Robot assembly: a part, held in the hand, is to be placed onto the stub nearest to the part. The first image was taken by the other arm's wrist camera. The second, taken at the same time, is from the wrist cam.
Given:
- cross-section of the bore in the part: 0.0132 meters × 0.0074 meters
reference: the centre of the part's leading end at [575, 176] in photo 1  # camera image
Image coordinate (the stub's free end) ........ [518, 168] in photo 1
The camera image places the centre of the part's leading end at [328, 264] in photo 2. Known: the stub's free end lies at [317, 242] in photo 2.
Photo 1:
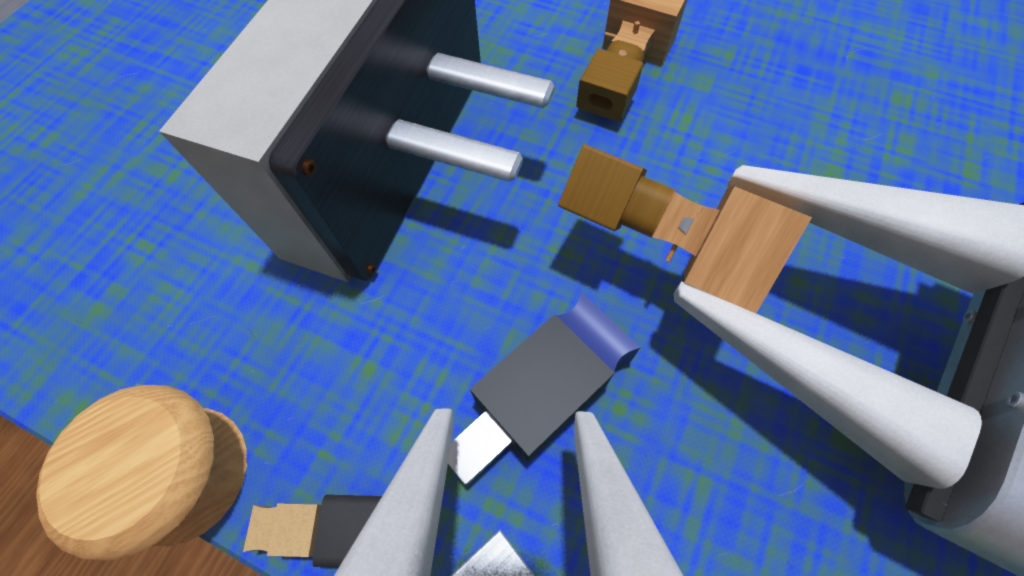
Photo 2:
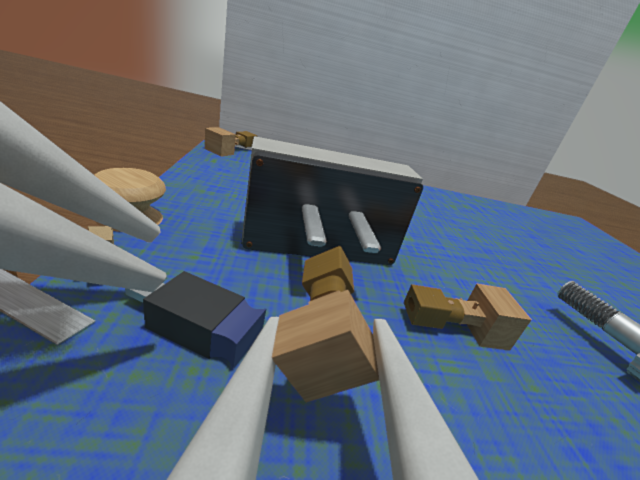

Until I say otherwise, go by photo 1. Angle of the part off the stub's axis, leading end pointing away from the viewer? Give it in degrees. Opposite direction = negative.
6
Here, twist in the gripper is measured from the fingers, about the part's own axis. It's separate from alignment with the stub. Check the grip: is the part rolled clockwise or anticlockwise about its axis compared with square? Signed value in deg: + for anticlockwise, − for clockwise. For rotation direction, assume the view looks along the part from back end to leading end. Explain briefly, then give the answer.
Across its leading end, its midline runs from [562, 205] to [588, 145]
Square in the fingers, that would run from [560, 203] to [589, 150]
So it's rolled about 27° anticlockwise
=> 27
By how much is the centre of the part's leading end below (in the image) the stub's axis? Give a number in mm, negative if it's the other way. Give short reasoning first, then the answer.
Leading end at [575, 176], stub at [518, 168]
Gap along the axis ≈ 21.1 mm
Pushed straight on, it lands at [523, 161]
Its miss has a component of 7.6 px toward the top of the picture
Scale that way ≈ 2.65 px/mm
Offset = 7.6 / 2.65 = 2.9 mm
=> -2.9
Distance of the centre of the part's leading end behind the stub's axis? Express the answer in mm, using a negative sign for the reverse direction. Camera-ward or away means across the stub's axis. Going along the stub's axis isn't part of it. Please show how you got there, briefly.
Photo 1: leading end at [575, 176], stub at [518, 168]
Photo 2: leading end at [328, 264], stub at [317, 242]
Let g be the gap along the axis, d the offset away from photo 1's camera, and s the offset downward in photo 1
s ≈ -2.9 mm
In photo 1 it looks 21.7 mm out along the axis: 0.98 g + 0.22 d = 21.7
In photo 2 it looks 14.7 mm out along the axis: 0.53 g + 0.82 d + 0.21 s = 14.7
Solving: g = 21.0 mm, d = 5.1 mm
=> 5.1
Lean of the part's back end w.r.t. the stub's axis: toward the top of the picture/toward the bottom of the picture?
Down
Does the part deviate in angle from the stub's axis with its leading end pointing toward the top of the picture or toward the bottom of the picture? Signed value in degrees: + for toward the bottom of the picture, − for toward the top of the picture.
-7
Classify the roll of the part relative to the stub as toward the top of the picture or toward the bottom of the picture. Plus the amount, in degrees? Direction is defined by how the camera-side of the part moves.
Down, 39°
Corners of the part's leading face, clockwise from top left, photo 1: [583, 143], [592, 147], [567, 205], [556, 206]
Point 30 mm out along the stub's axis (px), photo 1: [594, 189]
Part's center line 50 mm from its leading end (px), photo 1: [698, 229]
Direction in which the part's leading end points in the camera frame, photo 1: [-0.87, -0.43, 0.22]
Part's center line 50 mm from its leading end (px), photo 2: [327, 321]
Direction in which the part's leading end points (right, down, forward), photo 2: [0.02, -0.48, 0.88]
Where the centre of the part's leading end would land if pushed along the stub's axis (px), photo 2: [324, 246]
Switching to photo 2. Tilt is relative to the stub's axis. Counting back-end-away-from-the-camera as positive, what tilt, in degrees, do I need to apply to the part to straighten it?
4 degrees
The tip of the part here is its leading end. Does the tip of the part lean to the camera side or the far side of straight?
It leans to the far side, by 4°.
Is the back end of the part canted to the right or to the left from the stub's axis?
Left
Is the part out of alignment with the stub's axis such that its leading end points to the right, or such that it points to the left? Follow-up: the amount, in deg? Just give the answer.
Right, 8°
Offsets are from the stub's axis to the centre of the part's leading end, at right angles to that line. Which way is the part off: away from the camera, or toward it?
away
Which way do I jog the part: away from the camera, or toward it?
toward
